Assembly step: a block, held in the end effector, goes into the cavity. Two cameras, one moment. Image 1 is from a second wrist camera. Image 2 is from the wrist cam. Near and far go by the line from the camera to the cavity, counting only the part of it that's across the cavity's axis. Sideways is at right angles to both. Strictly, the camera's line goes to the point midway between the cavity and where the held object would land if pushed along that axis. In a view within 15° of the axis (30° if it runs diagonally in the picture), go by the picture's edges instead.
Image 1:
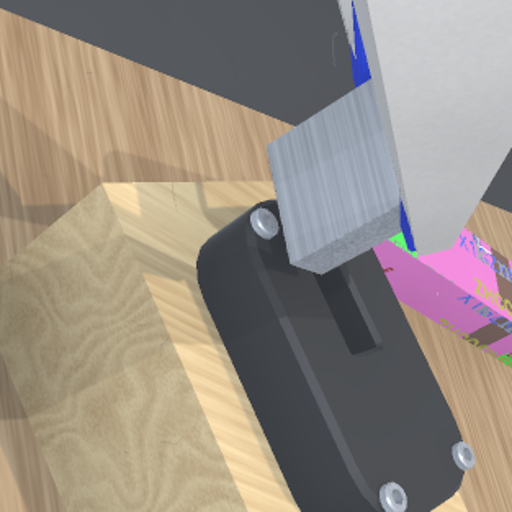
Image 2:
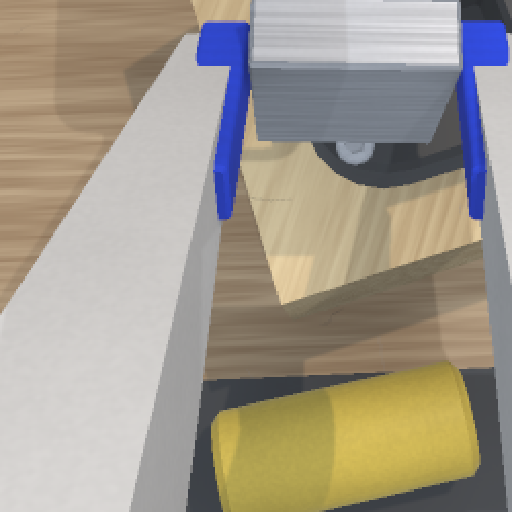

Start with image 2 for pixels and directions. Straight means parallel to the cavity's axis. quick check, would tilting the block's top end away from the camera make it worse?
yes
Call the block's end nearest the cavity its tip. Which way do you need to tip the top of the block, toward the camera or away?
toward
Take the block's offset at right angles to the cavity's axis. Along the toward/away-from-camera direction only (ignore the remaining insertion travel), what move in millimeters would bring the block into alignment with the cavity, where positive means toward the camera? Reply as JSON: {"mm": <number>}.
{"mm": -15}
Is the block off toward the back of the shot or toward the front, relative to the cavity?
Toward the front
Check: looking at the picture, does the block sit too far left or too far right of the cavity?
Too far left
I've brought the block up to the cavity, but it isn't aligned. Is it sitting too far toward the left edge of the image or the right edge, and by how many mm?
The left edge, 9 mm
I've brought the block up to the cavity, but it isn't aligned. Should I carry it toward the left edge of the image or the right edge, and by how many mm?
The right edge, 9 mm
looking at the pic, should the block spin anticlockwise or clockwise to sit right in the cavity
anticlockwise
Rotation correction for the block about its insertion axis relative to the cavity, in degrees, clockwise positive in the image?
-18
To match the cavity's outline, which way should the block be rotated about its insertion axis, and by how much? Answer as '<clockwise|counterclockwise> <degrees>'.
counterclockwise 18
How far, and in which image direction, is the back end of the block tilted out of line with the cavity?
2° to the right
